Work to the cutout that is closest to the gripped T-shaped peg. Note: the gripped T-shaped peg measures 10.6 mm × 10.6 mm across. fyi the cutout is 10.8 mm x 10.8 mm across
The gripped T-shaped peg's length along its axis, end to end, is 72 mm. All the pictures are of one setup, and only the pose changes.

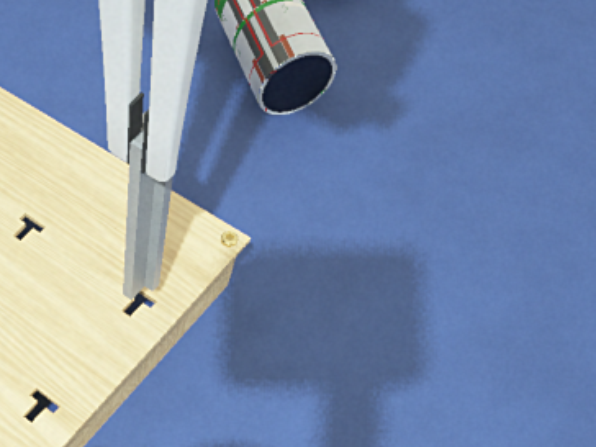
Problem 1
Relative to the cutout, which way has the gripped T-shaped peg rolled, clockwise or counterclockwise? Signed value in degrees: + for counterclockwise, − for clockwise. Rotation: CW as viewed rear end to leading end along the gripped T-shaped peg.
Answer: 0
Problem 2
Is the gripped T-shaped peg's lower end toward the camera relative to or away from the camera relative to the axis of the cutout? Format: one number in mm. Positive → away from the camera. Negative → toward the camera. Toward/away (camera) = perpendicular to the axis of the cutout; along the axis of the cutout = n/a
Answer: 0.0
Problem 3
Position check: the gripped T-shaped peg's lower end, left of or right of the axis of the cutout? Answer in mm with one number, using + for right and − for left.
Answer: 0.0

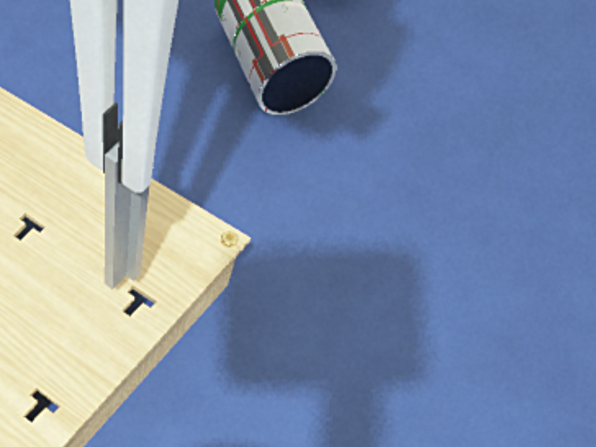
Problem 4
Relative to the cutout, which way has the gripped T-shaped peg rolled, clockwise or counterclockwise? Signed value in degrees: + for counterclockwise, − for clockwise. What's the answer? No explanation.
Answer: -2
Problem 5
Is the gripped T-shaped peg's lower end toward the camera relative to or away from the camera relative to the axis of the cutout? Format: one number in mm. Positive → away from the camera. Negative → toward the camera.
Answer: 4.7
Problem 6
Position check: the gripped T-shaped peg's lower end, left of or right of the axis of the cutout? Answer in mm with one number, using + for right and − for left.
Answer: -6.4

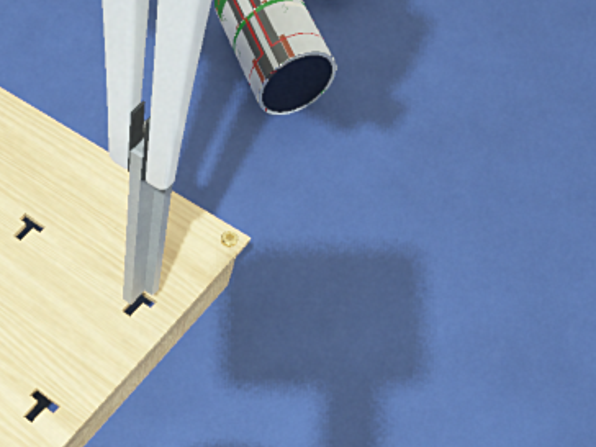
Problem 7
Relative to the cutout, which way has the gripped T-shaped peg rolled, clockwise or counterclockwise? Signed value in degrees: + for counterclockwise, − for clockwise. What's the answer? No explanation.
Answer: 0
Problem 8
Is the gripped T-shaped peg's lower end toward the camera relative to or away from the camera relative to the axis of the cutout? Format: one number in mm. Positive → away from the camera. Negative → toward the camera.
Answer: 0.0
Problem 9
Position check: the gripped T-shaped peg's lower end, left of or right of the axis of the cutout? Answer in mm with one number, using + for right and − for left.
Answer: 0.0

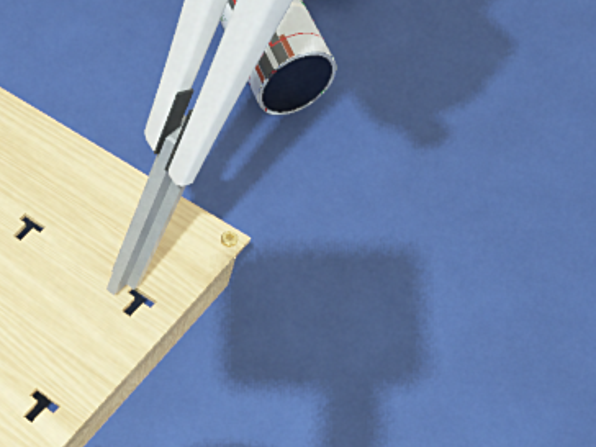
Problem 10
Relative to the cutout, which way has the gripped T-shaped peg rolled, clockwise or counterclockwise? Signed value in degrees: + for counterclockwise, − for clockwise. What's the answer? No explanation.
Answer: 0
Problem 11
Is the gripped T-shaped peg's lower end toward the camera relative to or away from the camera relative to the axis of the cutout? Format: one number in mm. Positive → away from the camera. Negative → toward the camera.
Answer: 4.9
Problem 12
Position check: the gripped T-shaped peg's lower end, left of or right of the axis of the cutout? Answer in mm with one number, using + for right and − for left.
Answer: -6.2

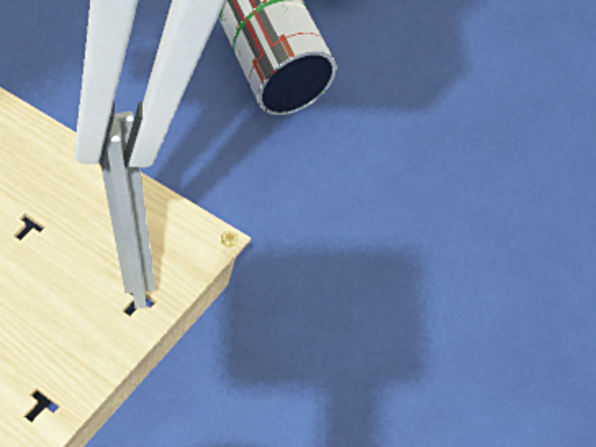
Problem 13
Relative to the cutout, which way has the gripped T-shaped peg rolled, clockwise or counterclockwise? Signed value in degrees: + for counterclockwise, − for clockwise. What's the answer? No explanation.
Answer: 40
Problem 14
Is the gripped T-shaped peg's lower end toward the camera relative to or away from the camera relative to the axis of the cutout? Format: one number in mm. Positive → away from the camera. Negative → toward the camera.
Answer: -1.1
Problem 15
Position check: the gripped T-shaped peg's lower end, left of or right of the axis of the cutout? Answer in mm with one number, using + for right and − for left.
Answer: 1.6
